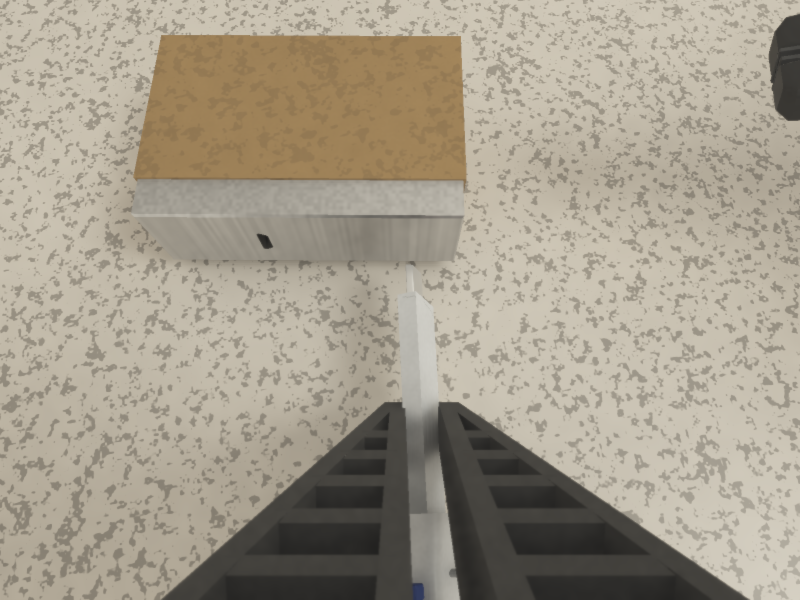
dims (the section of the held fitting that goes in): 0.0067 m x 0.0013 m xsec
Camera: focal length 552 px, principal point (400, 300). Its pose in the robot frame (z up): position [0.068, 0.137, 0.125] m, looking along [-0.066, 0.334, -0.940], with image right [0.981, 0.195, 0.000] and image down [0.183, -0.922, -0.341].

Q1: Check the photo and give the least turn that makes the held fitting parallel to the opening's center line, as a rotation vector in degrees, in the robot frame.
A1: [2, 0, -3]
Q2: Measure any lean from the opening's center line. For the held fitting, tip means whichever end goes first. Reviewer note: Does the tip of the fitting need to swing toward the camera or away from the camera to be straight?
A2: The tip needs to swing 2.2° toward the camera.
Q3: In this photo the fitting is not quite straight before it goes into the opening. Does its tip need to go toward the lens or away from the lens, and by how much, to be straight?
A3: Toward the lens, 2.2°
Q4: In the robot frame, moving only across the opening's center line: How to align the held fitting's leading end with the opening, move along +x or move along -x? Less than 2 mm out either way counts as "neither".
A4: -x
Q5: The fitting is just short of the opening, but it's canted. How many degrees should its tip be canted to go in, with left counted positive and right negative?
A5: -2.3°
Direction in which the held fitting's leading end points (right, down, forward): [-0.04, -0.93, 0.37]
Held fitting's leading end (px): (414, 269)
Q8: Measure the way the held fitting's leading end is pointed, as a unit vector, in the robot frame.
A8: [-0.23, 0.97, -0.03]
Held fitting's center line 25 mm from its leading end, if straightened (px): (414, 385)
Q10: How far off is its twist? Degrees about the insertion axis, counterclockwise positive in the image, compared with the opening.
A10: +23.7
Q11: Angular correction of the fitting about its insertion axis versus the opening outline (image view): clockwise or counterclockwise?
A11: clockwise
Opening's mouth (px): (265, 241)
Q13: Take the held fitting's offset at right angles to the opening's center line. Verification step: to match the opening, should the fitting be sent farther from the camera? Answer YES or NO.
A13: YES
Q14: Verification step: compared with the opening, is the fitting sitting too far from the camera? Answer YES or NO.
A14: NO
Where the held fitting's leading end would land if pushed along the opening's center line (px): (414, 240)
